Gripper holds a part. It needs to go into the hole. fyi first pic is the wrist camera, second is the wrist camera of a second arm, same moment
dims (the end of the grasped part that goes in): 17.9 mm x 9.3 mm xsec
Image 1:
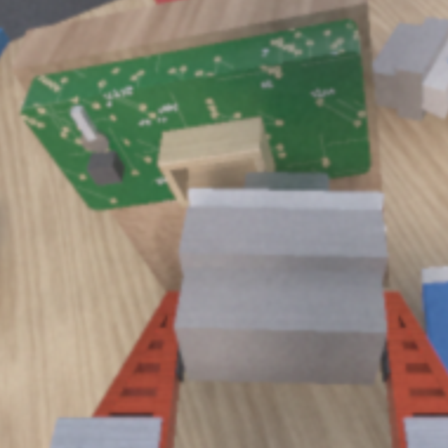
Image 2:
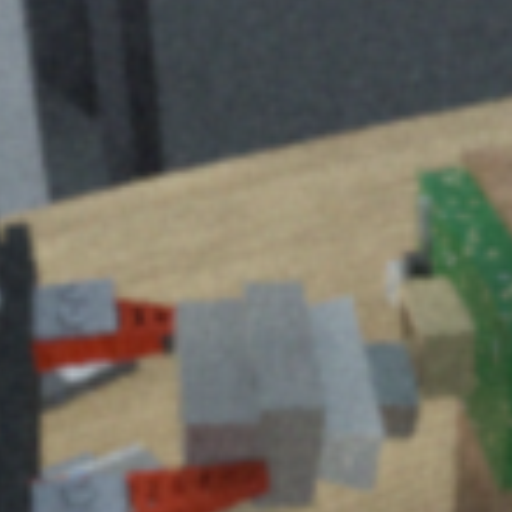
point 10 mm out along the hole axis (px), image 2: x=361, y=344
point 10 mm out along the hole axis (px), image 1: x=214, y=214
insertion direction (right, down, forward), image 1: [0.00, -0.84, 0.55]
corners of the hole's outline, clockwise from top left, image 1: x=169, y=170, x=252, y=157, x=263, y=190, x=185, y=201
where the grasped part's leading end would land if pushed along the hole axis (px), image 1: x=286, y=177
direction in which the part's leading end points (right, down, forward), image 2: [1.00, -0.02, 0.09]
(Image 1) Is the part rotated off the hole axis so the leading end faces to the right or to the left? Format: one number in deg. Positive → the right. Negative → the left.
+2
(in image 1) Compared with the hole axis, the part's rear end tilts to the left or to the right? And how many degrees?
left, 2 degrees
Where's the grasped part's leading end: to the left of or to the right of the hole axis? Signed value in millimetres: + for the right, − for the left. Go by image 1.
+16
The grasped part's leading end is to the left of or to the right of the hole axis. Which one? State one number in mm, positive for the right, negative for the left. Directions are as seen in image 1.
+16
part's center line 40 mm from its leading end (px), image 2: x=202, y=393
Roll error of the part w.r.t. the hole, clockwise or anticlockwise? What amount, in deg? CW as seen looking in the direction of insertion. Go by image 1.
clockwise, 11 degrees
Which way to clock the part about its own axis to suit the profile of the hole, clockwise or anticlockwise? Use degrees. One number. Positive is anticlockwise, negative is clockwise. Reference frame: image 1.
+11
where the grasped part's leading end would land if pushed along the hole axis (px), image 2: x=427, y=388
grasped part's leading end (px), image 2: x=410, y=389
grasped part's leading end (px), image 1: x=286, y=188
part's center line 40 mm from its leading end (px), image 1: x=281, y=337
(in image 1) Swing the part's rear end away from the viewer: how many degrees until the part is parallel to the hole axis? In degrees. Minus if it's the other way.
+6
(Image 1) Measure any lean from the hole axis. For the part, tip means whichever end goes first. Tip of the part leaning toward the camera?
No
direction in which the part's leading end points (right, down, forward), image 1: [0.03, -0.78, 0.63]
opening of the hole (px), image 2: x=410, y=339
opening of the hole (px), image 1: x=217, y=180
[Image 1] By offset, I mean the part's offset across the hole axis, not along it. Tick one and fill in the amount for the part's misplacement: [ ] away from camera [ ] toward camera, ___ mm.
Toward camera, 2 mm
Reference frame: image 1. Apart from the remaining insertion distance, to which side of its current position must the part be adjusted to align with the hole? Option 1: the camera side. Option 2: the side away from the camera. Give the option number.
2
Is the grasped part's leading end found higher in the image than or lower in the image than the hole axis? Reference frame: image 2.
lower
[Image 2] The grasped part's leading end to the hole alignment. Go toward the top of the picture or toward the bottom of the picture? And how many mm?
up, 10 mm
